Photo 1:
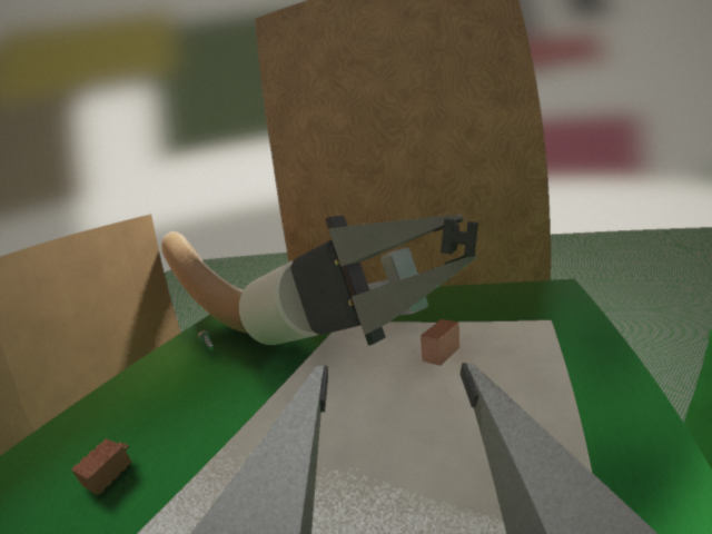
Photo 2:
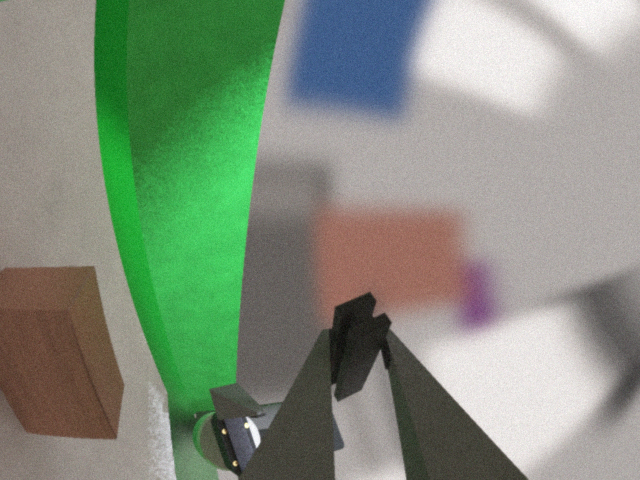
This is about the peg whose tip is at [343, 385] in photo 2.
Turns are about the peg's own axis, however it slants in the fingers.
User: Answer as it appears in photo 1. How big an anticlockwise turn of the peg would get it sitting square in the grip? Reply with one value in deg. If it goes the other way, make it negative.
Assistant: 27

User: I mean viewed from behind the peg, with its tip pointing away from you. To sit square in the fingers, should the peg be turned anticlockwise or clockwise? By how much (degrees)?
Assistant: Clockwise, 27 degrees

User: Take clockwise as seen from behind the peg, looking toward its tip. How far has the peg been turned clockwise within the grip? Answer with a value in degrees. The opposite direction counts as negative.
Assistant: -27

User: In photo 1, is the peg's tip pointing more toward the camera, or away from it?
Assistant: Toward

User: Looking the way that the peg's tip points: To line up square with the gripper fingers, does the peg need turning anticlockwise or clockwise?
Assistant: Clockwise
